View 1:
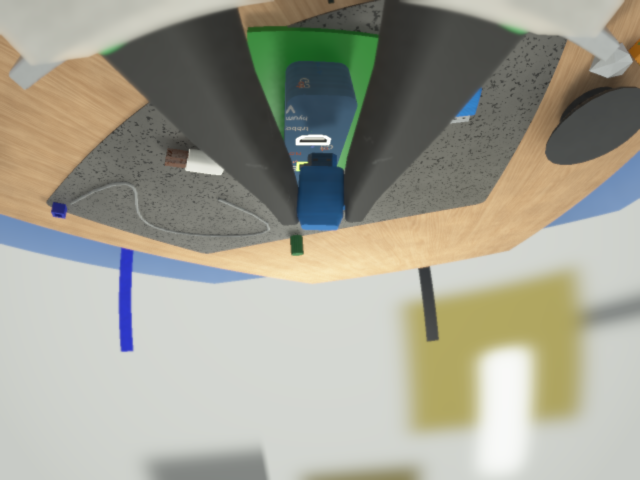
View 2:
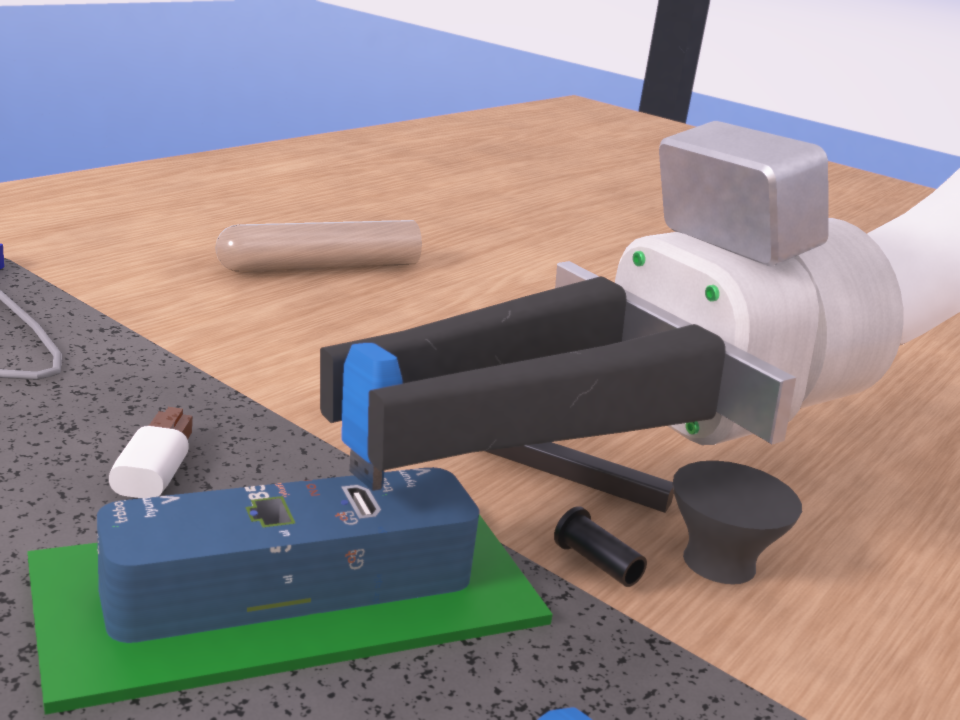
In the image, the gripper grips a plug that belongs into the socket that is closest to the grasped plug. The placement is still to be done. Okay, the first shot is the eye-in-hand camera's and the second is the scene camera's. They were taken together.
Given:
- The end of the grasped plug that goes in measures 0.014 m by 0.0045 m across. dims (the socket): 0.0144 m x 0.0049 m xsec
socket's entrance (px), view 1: (313, 140)
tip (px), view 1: (322, 155)
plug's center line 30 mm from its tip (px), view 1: (320, 212)
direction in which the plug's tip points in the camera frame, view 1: [0.04, -0.96, 0.28]
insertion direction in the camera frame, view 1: [-0.09, -0.96, 0.26]
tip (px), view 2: (368, 480)
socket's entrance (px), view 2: (362, 500)
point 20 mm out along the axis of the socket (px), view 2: (368, 438)
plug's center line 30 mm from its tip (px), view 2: (372, 377)
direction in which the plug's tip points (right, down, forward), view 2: [-0.07, 0.95, 0.30]
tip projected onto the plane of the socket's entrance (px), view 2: (365, 508)
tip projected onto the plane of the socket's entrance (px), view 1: (320, 140)
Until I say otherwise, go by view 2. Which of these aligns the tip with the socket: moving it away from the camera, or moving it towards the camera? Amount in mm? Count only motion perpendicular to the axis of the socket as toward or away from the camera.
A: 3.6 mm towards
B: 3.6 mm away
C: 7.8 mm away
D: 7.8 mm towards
B
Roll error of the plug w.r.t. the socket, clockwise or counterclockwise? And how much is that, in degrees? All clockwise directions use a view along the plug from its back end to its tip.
counterclockwise, 8°
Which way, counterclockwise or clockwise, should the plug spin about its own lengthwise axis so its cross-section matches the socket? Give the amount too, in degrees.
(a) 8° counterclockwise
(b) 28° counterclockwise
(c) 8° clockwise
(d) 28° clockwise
c
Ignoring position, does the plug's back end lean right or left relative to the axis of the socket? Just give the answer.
left
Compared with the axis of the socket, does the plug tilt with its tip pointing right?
yes
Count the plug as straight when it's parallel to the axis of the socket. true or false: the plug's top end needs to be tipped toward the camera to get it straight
true
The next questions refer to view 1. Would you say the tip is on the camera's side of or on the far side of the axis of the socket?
far side
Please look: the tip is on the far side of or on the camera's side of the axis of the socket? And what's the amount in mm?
far side, 1.0 mm
